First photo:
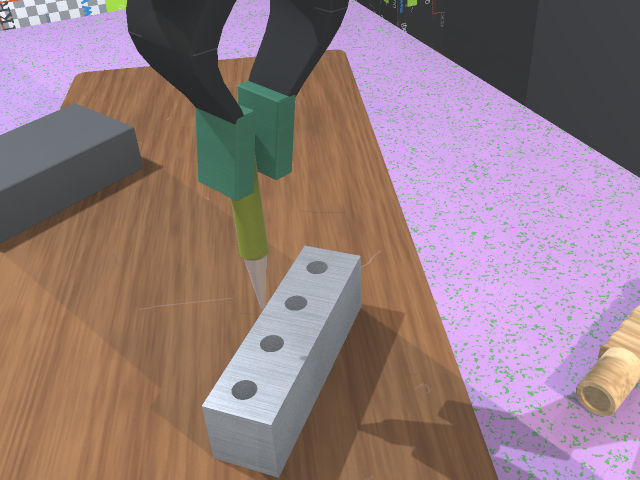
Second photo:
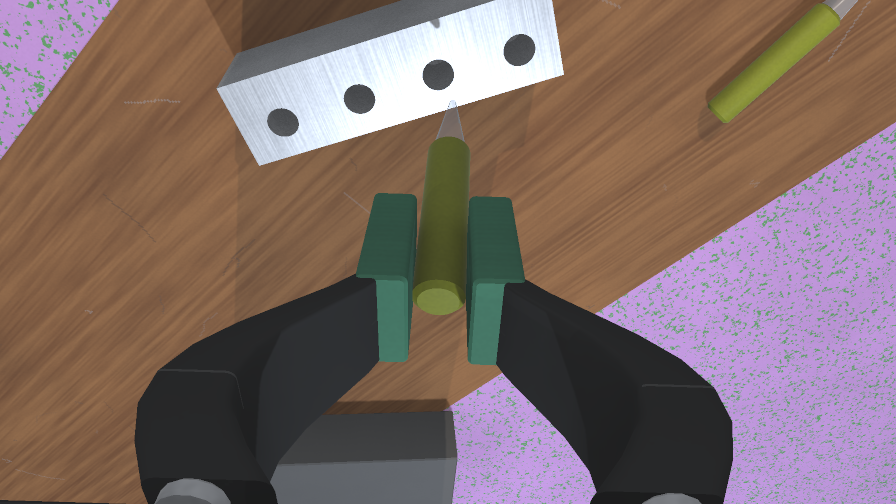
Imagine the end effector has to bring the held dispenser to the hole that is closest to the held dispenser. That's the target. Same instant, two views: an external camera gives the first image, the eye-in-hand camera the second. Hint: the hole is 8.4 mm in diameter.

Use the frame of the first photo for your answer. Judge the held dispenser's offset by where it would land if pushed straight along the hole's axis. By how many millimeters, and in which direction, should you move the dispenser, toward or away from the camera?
1.7 mm away from the camera
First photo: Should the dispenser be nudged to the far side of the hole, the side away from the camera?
Yes
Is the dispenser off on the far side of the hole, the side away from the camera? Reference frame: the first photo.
No
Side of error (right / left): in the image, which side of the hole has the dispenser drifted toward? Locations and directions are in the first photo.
Left
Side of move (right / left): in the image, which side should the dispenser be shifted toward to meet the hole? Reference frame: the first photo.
Right
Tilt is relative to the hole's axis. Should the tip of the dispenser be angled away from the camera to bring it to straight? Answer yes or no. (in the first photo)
yes
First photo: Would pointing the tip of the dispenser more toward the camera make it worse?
Yes
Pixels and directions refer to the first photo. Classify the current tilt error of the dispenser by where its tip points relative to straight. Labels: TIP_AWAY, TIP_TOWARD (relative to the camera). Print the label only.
TIP_TOWARD
